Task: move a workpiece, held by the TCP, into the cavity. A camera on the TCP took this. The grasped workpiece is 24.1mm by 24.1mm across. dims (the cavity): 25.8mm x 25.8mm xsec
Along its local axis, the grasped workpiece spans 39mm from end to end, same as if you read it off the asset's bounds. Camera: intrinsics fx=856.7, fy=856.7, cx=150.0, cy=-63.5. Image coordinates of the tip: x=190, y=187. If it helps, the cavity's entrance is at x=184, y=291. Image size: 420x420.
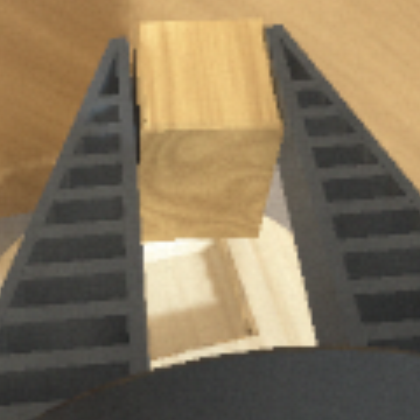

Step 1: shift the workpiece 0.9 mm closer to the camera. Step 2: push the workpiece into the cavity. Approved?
No. That move goes the wrong way. Swing the workpiece's tail end 4 deg farther from the camera, pivoting on its tip. Turn it 10 deg counterclockwise, as seen from its tail end. Move the workpiece 0.9 mm farther from the camera. Then guide it straight in.
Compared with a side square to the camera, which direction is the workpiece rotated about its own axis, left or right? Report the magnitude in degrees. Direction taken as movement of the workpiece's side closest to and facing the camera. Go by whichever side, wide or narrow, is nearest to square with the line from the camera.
12 deg right
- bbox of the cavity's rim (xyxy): [119, 233, 253, 357]
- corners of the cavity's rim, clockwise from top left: x=119, y=254, x=219, y=233, x=253, y=331, x=143, y=357
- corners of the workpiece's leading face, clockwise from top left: x=134, y=143, x=237, y=140, x=252, y=235, x=139, y=239
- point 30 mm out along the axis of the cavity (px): x=189, y=217
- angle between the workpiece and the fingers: 83 deg
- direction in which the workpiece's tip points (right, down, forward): [-0.04, 0.74, 0.67]
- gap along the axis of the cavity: 42.0 mm
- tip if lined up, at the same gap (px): x=192, y=183
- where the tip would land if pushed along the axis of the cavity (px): x=182, y=294
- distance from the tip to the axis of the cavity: 0.9 mm
